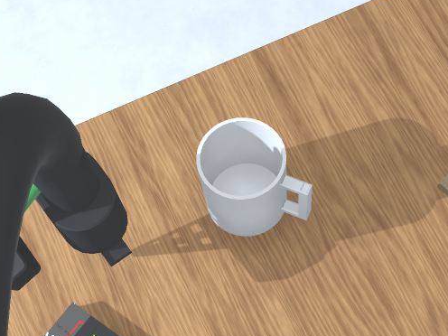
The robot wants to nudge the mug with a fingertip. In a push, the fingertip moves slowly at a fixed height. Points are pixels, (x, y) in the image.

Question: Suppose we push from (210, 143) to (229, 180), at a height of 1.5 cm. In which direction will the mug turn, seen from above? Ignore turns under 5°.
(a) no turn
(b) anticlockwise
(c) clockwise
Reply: b
